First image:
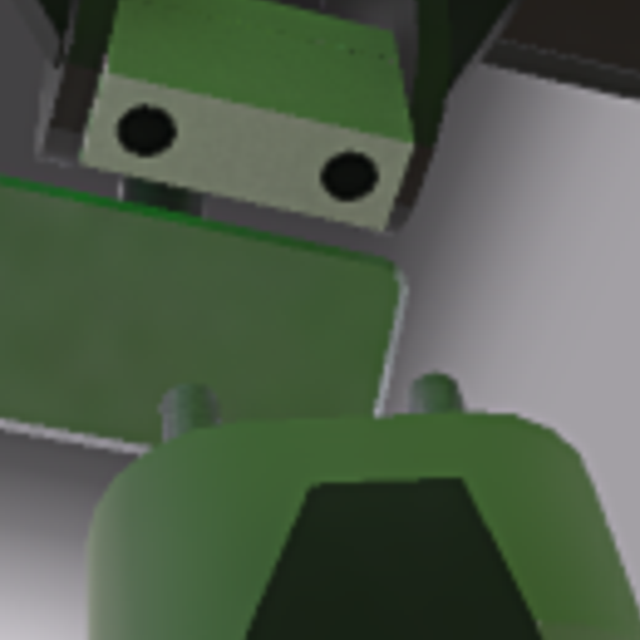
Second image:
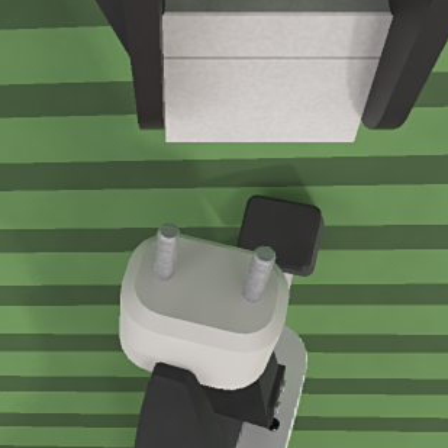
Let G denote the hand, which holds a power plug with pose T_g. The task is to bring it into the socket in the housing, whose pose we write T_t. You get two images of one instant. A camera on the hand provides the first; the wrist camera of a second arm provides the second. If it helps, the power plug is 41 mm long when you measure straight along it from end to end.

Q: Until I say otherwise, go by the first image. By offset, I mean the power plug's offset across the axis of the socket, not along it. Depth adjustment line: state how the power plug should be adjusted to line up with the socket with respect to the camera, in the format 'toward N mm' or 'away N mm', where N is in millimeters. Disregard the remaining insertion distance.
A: toward 4.0 mm
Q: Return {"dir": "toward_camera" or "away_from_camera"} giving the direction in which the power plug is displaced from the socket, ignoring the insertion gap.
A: {"dir": "away_from_camera"}
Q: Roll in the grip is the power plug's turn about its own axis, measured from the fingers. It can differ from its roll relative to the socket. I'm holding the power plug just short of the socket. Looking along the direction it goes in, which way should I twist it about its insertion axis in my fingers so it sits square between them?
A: Counterclockwise
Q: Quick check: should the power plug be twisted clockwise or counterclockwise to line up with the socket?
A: clockwise
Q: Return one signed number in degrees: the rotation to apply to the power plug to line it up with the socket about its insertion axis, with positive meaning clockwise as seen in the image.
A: 13
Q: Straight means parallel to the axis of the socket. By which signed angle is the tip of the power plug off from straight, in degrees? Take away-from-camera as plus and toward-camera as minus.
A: -3°
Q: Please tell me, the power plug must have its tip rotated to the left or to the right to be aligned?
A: To the right.
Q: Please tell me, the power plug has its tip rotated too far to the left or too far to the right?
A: Too far to the left.
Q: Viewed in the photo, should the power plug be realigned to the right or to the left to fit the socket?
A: Left
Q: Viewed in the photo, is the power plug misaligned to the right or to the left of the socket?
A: Right
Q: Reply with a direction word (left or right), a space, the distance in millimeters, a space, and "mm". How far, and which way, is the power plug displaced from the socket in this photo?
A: right 4.1 mm
